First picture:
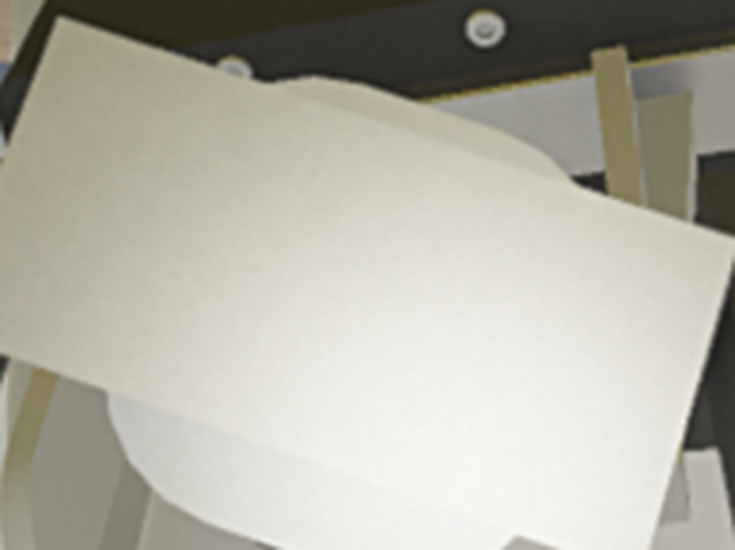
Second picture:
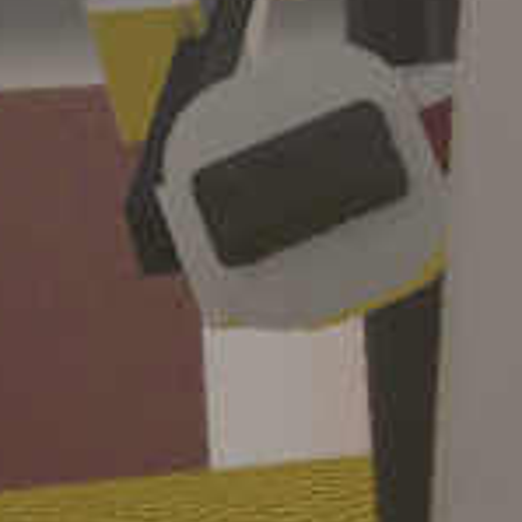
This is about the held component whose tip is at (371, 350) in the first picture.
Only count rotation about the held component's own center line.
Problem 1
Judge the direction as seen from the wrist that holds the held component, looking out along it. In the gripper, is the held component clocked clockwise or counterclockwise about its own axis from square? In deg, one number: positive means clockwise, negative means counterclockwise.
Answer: 19
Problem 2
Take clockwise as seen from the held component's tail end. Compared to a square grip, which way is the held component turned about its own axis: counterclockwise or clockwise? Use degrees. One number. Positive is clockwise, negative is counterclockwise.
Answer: 19
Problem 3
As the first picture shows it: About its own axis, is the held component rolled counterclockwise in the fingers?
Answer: No
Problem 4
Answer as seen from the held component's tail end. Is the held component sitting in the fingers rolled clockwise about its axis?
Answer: Yes
